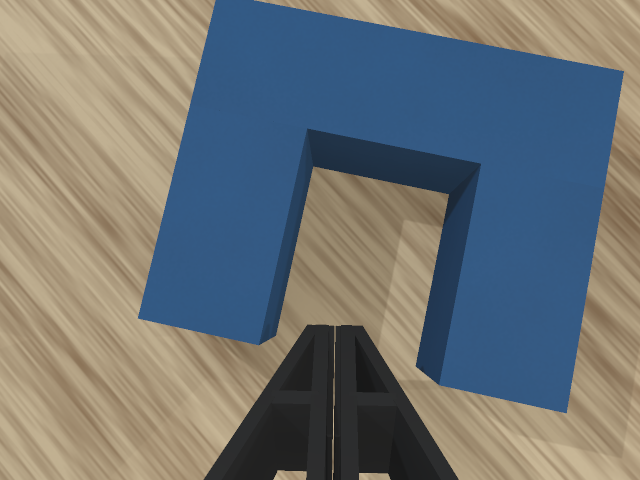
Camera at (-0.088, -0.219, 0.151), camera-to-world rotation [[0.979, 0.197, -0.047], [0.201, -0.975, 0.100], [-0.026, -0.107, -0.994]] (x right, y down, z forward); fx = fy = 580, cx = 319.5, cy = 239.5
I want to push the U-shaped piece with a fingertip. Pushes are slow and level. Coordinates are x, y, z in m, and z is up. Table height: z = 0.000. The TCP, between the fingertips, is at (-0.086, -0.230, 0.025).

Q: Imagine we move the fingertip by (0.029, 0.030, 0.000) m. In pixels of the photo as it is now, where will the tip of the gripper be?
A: (492, 243)

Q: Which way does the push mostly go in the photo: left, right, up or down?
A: right

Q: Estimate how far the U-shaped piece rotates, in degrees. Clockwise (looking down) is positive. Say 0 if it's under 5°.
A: -23

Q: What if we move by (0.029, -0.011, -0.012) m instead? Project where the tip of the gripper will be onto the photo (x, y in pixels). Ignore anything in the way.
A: (447, 423)

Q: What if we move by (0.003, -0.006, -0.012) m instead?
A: (341, 375)

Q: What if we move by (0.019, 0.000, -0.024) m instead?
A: (410, 359)

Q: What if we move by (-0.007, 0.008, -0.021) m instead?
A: (314, 307)
